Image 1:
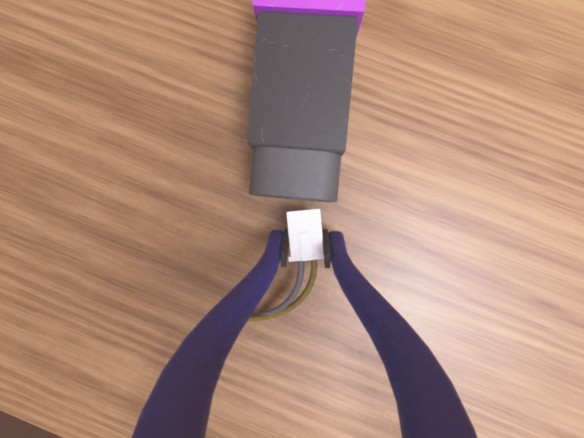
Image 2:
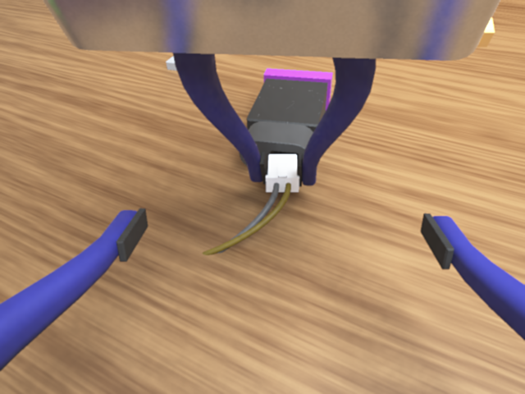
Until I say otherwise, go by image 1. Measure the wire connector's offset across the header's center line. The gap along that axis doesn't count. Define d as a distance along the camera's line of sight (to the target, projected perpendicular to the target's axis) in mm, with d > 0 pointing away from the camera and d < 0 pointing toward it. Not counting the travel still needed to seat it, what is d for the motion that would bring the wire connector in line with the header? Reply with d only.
2.2
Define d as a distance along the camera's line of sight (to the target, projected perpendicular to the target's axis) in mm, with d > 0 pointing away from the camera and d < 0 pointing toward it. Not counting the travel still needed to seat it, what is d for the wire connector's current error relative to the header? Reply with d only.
-2.2
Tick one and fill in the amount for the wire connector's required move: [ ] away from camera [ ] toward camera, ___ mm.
Away from camera, 2.2 mm
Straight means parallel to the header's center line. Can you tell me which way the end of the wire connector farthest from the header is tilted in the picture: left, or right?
Right
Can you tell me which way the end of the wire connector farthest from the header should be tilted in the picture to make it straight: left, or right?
Left
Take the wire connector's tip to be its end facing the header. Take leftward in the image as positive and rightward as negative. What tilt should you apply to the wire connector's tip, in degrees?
-10°
